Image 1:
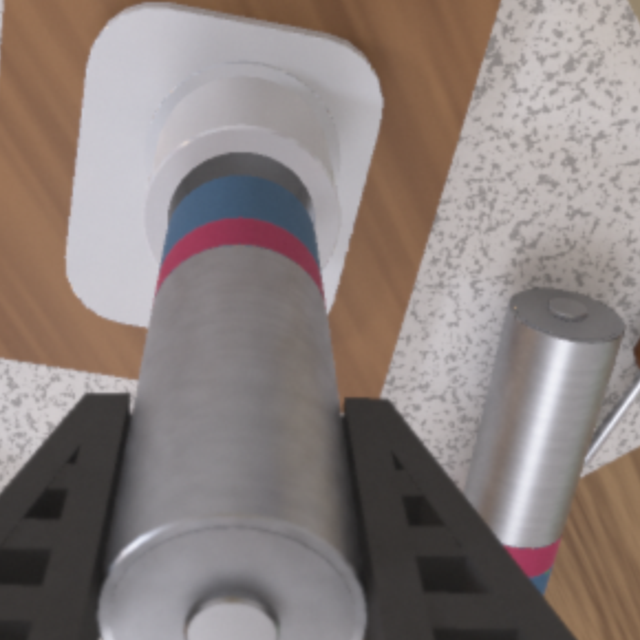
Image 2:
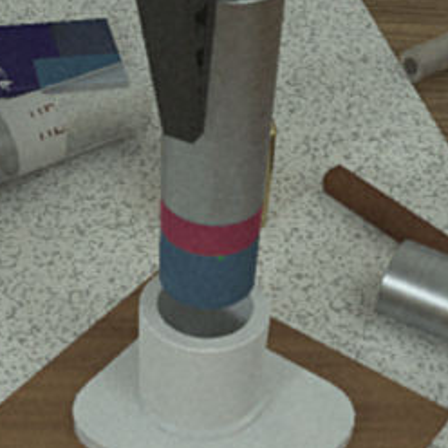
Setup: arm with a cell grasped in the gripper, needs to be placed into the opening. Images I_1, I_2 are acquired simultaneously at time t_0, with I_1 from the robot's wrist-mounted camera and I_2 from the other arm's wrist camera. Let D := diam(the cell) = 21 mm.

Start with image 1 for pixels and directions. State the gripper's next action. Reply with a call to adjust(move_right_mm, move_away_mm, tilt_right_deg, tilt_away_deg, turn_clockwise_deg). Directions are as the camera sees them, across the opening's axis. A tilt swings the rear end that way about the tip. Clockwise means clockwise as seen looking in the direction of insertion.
adjust(0.0, 0.0, 0, 0, 0)
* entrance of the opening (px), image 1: (241, 222)
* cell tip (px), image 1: (241, 245)
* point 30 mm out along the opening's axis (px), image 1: (239, 322)
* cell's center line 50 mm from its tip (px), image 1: (235, 464)
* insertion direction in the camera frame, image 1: [0.00, -0.48, 0.88]
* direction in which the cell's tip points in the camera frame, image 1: [0.00, -0.48, 0.88]
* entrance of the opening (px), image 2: (205, 304)
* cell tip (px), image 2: (207, 277)
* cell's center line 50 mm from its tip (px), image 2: (220, 73)
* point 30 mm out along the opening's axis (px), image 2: (212, 195)
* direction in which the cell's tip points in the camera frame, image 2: [-0.07, 0.67, 0.74]
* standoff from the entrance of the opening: 8.1 mm
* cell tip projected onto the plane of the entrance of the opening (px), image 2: (205, 304)
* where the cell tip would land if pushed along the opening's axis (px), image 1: (241, 222)
